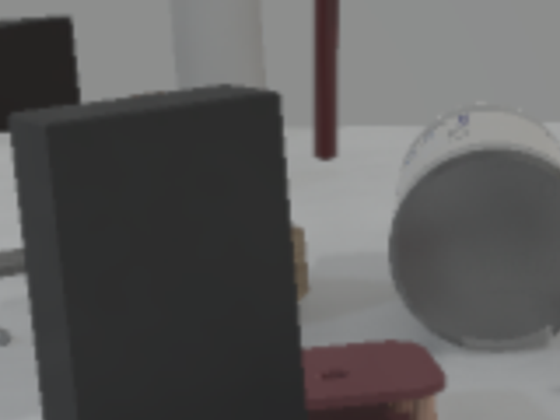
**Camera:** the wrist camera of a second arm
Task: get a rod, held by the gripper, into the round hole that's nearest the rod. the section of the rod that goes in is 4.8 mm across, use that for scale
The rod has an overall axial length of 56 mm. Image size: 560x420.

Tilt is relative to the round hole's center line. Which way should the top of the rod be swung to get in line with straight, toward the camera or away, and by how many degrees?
Away from the camera, 13°

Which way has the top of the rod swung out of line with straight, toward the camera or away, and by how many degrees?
Toward the camera, 13°

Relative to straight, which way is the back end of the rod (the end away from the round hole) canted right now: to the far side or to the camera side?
Camera side

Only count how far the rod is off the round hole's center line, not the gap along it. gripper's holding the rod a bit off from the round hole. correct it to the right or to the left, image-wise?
to the left

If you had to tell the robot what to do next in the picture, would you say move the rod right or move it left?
I'd say move it left.

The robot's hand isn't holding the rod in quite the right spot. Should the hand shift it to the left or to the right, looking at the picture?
It should shift it to the left.

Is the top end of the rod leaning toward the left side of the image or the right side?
Right side

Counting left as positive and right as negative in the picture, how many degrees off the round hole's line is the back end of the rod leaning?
-4°
